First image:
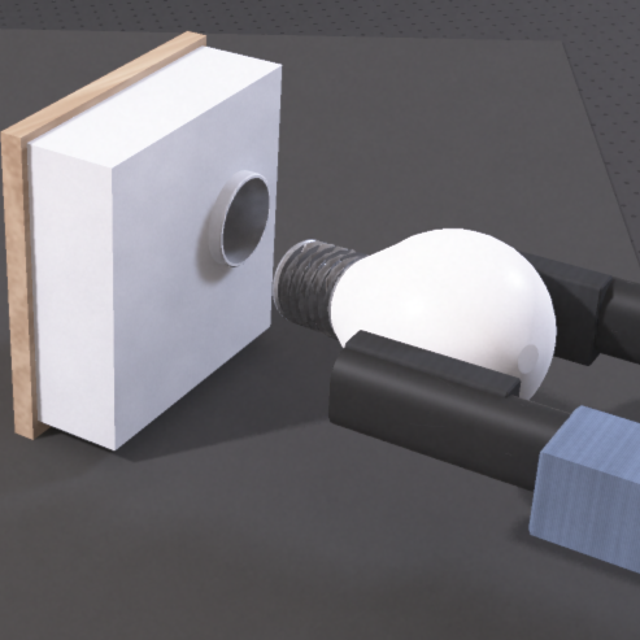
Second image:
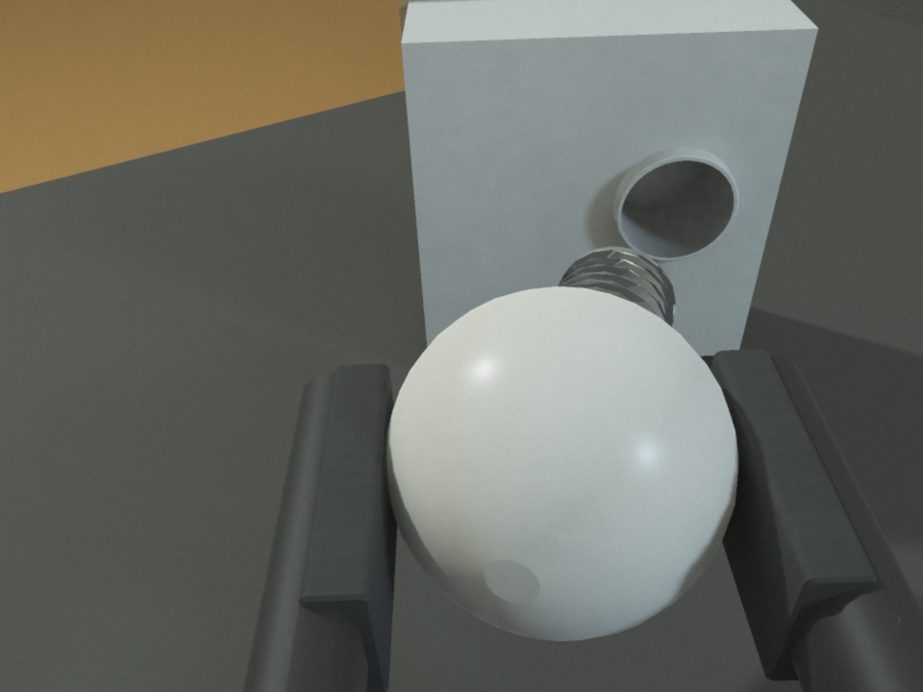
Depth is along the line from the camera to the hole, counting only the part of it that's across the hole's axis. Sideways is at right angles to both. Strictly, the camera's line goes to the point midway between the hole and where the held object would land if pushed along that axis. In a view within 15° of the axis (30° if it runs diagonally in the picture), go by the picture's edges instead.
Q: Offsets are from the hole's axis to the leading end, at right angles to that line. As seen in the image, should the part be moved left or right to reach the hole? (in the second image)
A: Right

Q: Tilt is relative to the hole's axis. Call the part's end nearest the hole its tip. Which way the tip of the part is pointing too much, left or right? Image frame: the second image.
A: It points too much to the right.

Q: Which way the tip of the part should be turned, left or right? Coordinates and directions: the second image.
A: It should be turned to the left.

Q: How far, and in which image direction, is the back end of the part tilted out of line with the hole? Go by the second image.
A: 13° to the left

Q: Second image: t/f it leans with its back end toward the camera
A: true

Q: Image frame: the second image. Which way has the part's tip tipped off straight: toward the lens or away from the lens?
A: Away from the lens, by 16°.

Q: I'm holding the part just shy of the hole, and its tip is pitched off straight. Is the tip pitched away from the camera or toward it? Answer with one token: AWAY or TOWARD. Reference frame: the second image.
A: AWAY
